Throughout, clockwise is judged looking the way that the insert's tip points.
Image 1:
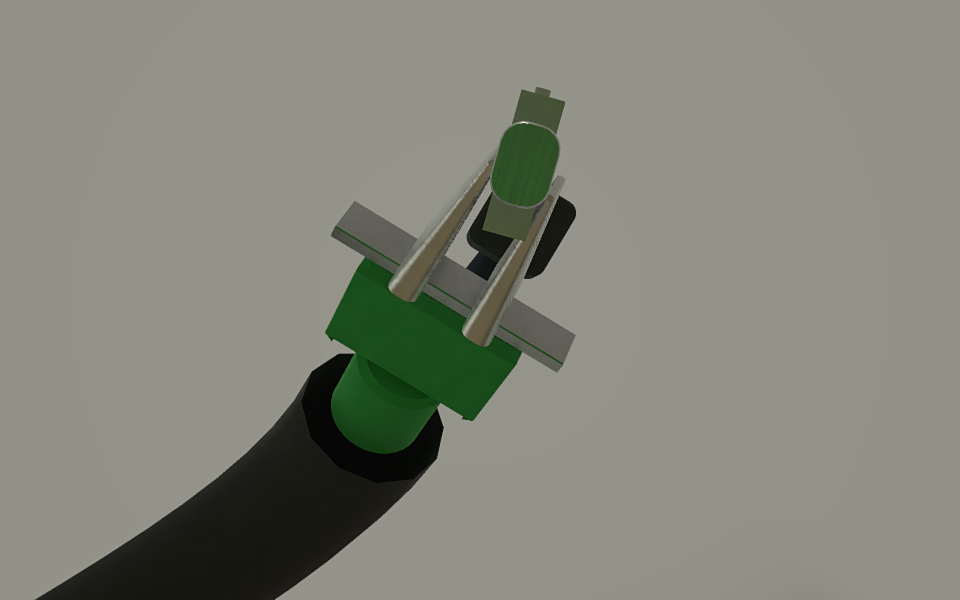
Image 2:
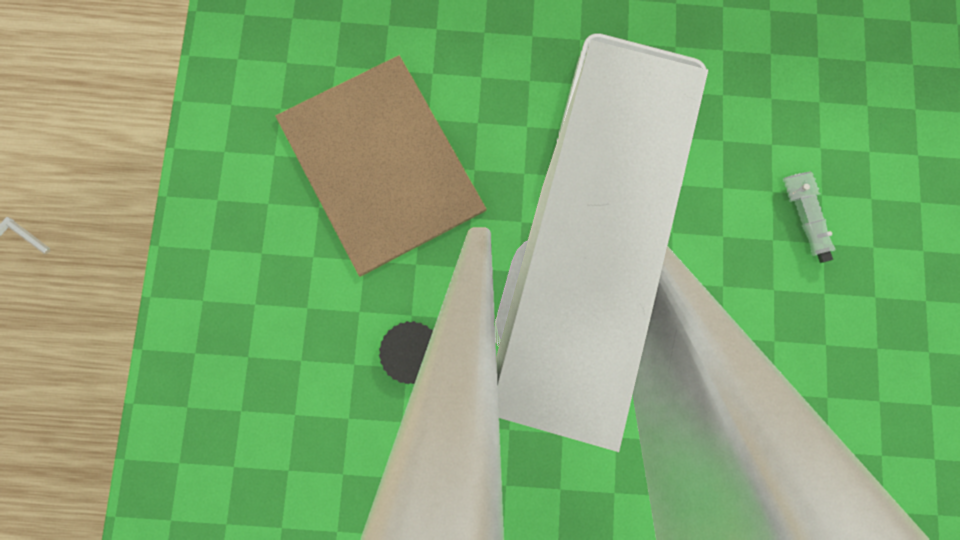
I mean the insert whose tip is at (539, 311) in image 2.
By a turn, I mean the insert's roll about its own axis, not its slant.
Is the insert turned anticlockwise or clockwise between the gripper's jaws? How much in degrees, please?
Clockwise, 16°
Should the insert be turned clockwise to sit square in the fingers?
No
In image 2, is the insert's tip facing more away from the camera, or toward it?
Away
